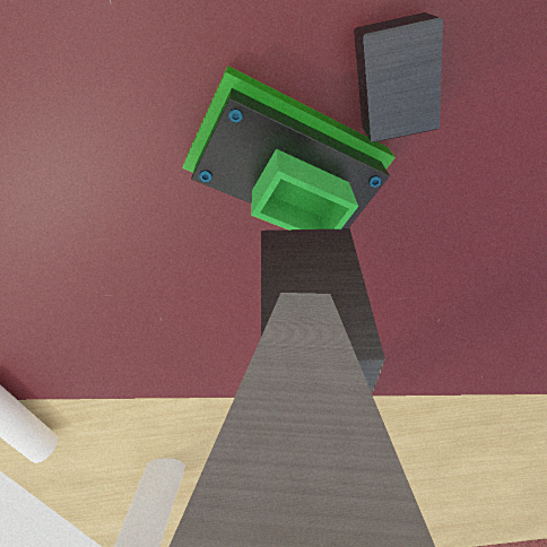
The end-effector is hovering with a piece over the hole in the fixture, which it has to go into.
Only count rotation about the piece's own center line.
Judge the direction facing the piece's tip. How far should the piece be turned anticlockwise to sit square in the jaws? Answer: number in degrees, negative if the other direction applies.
-2
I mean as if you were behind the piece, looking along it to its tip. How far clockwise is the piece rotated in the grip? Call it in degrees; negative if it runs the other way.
2
